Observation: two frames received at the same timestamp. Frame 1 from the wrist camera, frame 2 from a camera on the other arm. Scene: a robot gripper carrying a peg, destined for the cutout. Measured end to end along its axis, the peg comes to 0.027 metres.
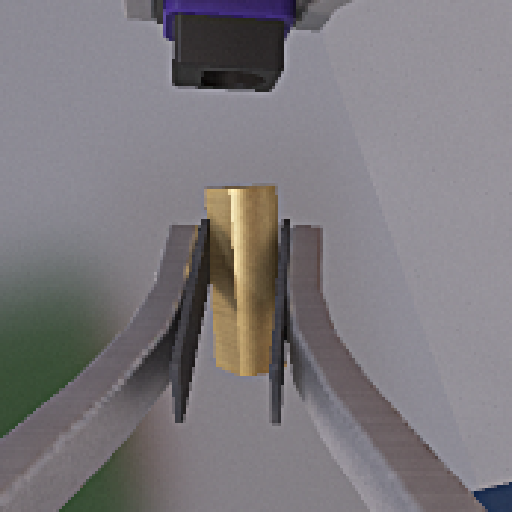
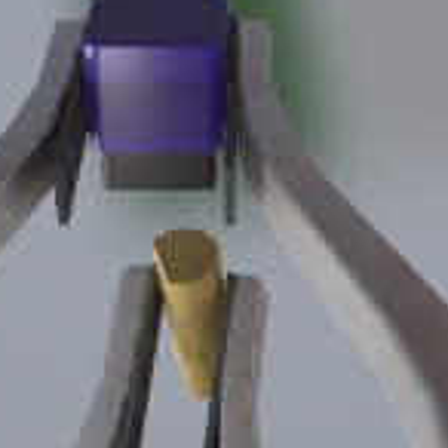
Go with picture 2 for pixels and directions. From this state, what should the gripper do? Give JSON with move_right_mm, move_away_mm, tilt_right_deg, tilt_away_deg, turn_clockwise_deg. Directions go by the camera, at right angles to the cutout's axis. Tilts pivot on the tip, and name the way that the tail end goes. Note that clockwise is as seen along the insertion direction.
{"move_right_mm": -2.0, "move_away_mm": 1.5, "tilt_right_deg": -6, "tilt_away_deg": -8, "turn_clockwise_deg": -19}
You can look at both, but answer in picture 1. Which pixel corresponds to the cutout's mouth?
(225, 79)
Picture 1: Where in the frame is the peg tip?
(237, 187)
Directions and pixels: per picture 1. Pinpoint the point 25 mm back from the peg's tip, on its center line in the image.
(247, 354)
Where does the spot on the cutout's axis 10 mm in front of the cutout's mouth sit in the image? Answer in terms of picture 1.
(224, 145)
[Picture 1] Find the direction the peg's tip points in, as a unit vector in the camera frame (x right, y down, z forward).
[-0.05, -0.99, -0.09]
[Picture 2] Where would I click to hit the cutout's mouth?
(163, 160)
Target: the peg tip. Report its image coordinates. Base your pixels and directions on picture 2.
(180, 255)
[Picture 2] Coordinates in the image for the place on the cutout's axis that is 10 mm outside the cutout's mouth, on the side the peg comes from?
(165, 216)
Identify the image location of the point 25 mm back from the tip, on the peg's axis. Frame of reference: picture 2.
(200, 361)
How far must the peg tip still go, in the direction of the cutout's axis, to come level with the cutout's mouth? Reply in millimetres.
16.4 mm
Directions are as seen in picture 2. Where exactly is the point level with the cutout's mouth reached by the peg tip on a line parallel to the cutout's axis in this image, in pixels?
(177, 165)
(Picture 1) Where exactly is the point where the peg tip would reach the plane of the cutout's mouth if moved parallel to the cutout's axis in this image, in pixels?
(240, 78)
